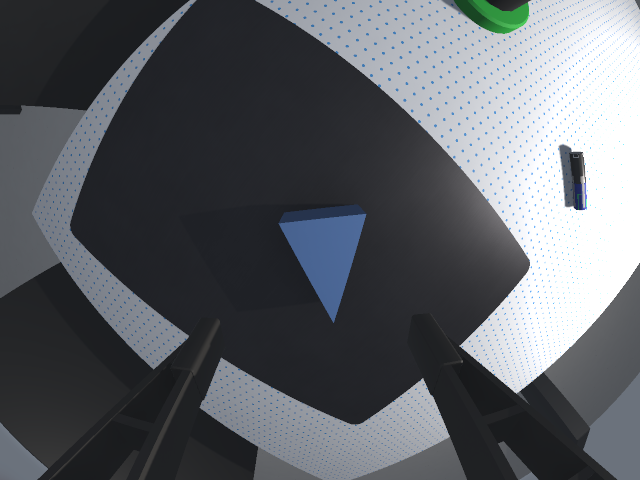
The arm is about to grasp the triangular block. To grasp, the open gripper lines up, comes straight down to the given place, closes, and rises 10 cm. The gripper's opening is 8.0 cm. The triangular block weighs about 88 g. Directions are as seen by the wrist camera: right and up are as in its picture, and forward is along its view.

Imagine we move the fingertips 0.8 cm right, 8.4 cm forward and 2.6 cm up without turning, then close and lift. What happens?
The fingers miss it, and close on air.
